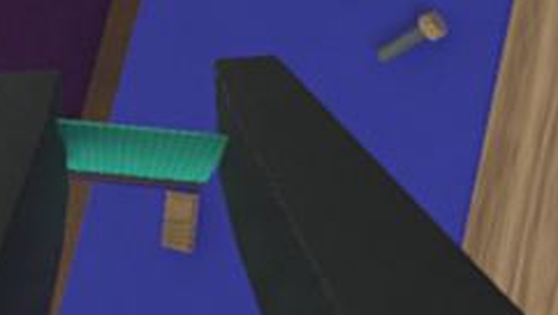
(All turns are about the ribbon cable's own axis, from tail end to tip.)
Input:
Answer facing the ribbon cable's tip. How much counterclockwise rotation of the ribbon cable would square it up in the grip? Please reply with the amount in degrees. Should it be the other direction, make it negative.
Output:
-9
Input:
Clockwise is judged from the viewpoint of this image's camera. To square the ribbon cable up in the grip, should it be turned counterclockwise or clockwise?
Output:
counterclockwise
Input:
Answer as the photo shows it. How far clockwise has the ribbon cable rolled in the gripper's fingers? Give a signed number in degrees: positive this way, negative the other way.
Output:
+9
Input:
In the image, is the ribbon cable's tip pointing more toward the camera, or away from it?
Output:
away
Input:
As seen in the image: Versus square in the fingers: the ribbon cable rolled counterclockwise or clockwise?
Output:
clockwise
